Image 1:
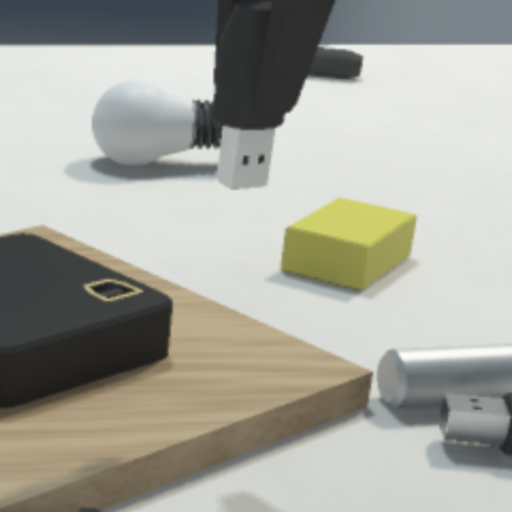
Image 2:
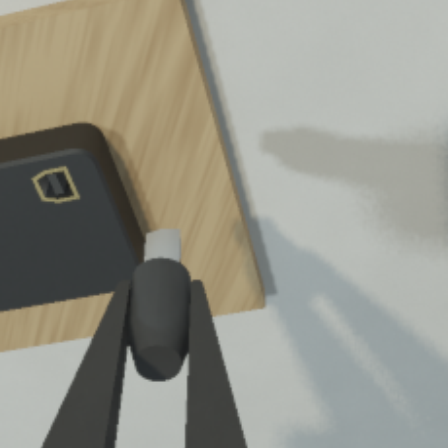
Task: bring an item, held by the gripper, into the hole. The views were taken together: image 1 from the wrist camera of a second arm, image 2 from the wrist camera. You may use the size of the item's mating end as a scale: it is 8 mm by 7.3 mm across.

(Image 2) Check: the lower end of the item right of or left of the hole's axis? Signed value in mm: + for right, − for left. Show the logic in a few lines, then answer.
Leading end at (163, 242), hole at (55, 186)
Gap along the axis ≈ 32.2 mm
Pushed straight in, it lands at (170, 156)
Its miss has a component of 108.6 px right
Scale that way ≈ 3.98 px/mm
Offset = 108.6 / 3.98 = 27.3 mm
Answer: 27.3

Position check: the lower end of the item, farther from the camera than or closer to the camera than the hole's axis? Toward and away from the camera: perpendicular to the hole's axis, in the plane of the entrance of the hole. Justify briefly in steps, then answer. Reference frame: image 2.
Image 2: leading end at (163, 242), hole at (55, 186)
Image 1: leading end at (238, 182), hole at (110, 289)
Let g be the gap along the axis, d the offset away from image 2's camera, and s the offset to the right in image 2
s ≈ 27.3 mm
In image 2 it looks 5.9 mm out along the axis: 0.63 g + 0.77 d - 0.09 s = 5.9
In image 1 it looks 22.0 mm out along the axis: 0.93 g - 0.11 d - 0.35 s = 22.0
Solving: g = 32.1 mm, d = -15.4 mm
Answer: closer

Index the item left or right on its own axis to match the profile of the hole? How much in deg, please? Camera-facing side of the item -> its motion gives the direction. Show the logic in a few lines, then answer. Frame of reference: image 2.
Across its leading end, its midline runs from (147, 242) to (180, 242)
Matched to the hole, that would run from (147, 245) to (180, 239)
So it's rolled about 14° right
Answer: 14° left

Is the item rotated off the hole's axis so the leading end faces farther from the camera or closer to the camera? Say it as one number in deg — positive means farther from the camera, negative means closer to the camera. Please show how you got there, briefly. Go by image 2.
If it were straight, the item would be seen about 42° from end-on
It's seen about 41° from end-on
Its tail end leans 42 - 41 = 1° closer to the camera, so its leading end points farther from the camera
Answer: 1
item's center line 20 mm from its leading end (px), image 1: (253, 79)
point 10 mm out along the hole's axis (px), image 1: (113, 246)
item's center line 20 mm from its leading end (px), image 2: (160, 309)
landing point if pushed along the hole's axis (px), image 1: (221, 336)

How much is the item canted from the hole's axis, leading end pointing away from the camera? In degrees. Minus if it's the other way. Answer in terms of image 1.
0

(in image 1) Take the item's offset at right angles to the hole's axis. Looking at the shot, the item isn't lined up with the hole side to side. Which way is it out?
Right

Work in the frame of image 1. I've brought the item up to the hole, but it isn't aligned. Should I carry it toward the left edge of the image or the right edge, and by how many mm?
The left edge, 23.7 mm
